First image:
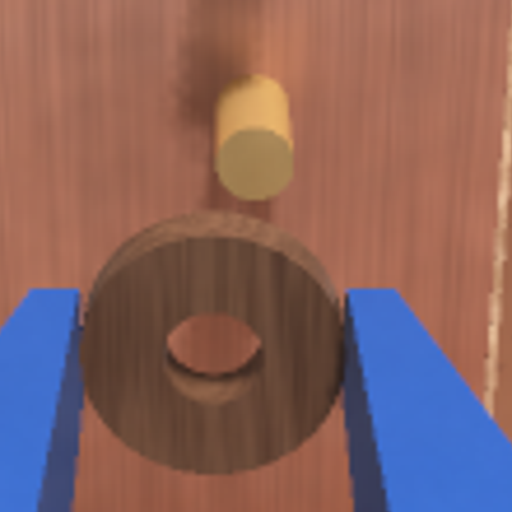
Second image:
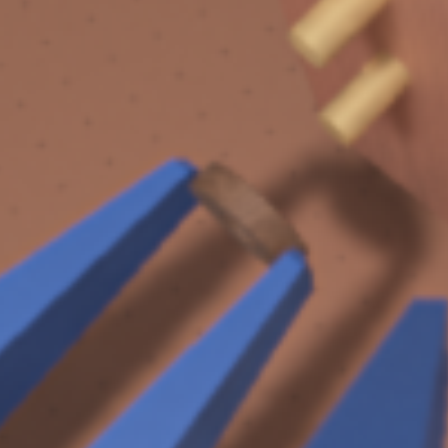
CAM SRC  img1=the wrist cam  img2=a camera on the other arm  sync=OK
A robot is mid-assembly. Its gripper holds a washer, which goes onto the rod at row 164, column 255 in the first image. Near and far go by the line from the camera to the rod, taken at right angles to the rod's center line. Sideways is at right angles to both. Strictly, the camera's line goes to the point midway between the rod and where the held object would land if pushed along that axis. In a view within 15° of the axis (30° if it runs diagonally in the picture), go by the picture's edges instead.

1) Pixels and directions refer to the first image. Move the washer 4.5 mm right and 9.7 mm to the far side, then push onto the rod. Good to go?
No. That move goes the wrong way. Move the washer 4.5 mm right and 9.7 mm to the near side. Then guide it straight on.
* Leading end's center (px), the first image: (213, 330)
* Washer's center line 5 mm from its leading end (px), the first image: (212, 354)
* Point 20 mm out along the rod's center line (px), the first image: (259, 242)
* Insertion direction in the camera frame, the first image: [0.00, -0.45, 0.89]
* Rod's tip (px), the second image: (334, 130)
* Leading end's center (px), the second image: (260, 207)
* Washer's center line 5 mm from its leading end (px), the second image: (242, 227)
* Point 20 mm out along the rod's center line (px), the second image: (258, 209)
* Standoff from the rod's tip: 17.8 mm
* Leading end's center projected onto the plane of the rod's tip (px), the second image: (325, 140)
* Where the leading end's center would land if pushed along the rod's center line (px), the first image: (213, 254)

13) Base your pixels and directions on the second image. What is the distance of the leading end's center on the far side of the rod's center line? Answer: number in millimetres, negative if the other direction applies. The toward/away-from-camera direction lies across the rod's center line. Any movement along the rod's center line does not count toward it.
10.7

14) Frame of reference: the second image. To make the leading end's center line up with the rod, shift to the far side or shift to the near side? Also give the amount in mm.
Near side, 10.7 mm
